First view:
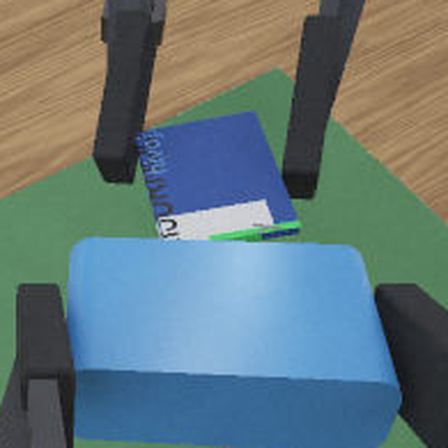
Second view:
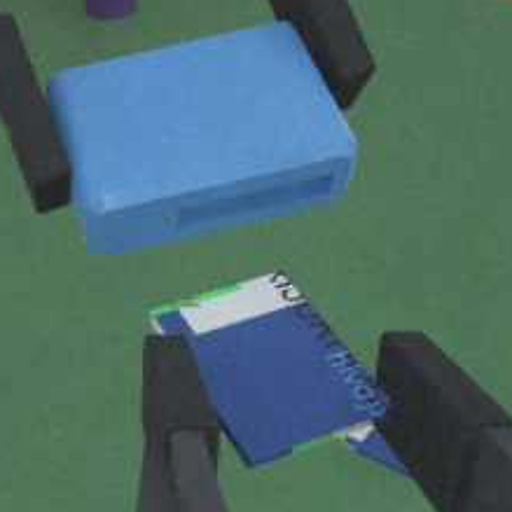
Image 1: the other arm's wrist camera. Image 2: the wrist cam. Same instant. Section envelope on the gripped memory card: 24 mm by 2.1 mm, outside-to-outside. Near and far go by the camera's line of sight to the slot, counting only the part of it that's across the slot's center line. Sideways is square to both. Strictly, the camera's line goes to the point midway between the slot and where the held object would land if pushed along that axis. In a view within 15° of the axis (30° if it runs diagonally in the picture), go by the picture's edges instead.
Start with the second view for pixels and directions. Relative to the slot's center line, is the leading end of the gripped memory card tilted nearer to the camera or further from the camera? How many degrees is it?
5° further
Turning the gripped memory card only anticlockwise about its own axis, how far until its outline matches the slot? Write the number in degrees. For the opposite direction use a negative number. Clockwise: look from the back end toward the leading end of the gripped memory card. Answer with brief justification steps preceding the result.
Across its leading end, its midline runs from x=148, y=314 to x=280, y=274
Matched to the slot, that would run from x=148, y=321 to x=281, y=268
So it's rolled about 7° clockwise
So: 7
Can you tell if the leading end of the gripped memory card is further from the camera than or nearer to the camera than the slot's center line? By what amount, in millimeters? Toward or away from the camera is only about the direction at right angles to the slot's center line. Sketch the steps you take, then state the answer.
The second view: leading end at x=215, y=294, slot at x=255, y=201
The first view: leading end at x=232, y=241, slot at x=177, y=270
Let g be the gap along the axis, d the offset away from the second view's camera, and s the offset to the right in the second view
s ≈ -11.4 mm
In the second view it looks 10.8 mm out along the axis: 0.8 g + 0.6 d + 0.03 s = 10.8
In the first view it looks 4.3 mm out along the axis: 0.65 g - 0.68 d + 0.34 s = 4.3
Solving: g = 13.4 mm, d = 0.8 mm
So: 0.8 mm further
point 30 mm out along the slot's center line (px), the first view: x=170, y=167
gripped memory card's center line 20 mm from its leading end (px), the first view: x=207, y=165
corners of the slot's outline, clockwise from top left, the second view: x=178, y=210, x=334, y=173, x=329, y=192, x=177, y=227
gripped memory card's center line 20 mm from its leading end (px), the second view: x=280, y=380
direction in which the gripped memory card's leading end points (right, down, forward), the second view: [-0.37, -0.70, 0.61]
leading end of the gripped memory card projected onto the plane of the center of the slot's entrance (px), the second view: x=191, y=232
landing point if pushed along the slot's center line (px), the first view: x=239, y=291
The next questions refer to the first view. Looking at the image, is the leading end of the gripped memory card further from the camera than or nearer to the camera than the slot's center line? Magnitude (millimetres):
6.2 mm further
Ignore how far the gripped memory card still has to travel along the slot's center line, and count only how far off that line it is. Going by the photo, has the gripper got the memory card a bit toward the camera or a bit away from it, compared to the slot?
A bit away from the camera, 6.2 mm.
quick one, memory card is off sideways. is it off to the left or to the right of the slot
to the right
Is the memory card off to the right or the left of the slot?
It's off to the right.
